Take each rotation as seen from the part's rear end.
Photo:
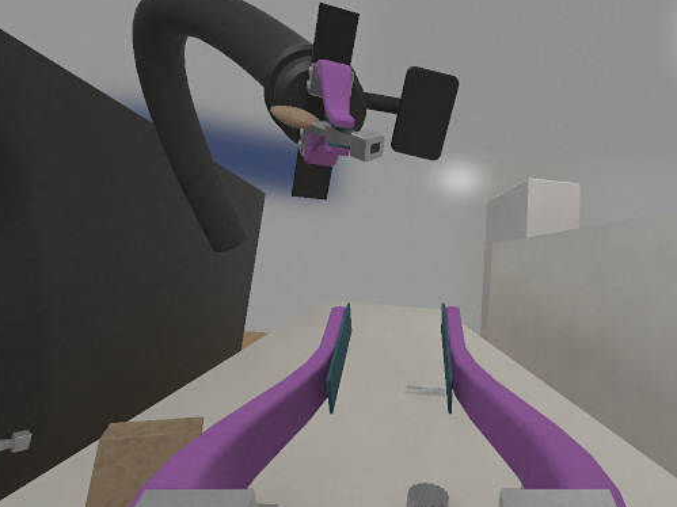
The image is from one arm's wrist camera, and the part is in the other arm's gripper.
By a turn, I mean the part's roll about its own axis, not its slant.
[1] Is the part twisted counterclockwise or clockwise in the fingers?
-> clockwise
